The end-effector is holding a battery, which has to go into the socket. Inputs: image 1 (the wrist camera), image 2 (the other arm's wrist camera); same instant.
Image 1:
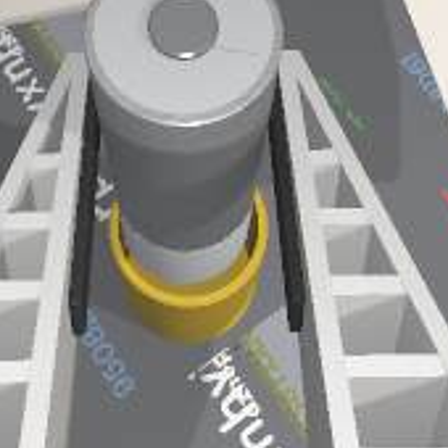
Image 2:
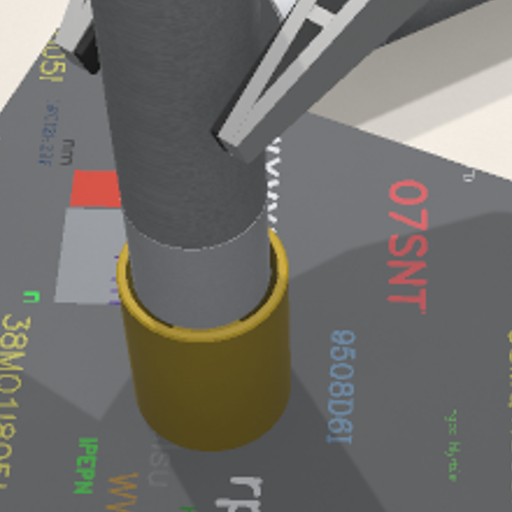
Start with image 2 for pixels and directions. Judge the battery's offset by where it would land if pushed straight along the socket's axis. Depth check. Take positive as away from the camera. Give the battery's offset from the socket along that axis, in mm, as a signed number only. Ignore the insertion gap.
-0.9
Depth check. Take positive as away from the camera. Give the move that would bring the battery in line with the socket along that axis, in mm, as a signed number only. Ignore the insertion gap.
+0.9
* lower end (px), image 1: (185, 218)
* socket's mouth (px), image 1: (188, 223)
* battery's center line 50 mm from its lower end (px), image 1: (184, 102)
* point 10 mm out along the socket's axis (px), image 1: (188, 205)
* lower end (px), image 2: (201, 273)
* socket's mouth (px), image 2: (202, 269)
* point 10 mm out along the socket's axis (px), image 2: (198, 229)
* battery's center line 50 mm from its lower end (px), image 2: (180, 46)
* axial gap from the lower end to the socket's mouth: 0.2 mm
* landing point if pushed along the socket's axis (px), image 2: (201, 274)
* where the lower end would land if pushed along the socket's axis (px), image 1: (185, 219)
